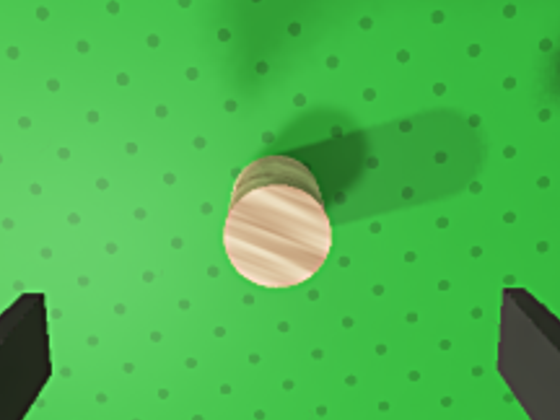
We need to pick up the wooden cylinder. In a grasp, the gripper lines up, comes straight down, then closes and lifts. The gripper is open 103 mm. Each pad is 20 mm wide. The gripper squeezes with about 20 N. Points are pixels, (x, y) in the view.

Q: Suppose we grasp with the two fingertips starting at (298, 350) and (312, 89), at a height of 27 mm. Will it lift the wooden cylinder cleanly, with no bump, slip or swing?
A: Yes.
